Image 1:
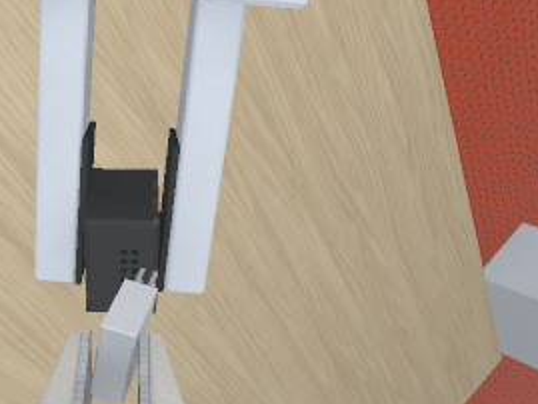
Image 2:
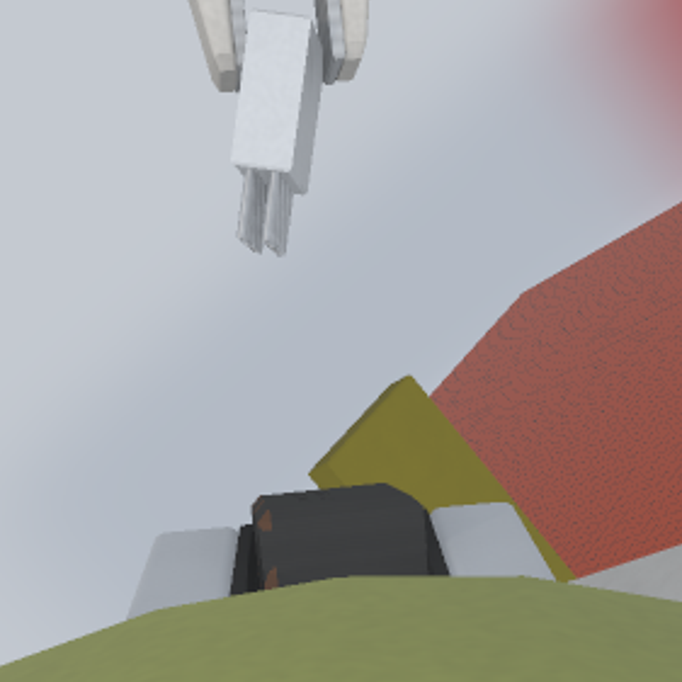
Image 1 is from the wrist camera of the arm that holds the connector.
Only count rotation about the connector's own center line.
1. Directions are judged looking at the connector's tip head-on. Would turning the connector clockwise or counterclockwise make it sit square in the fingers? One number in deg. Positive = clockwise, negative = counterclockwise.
9
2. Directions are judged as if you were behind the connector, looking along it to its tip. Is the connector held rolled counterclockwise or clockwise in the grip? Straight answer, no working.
clockwise
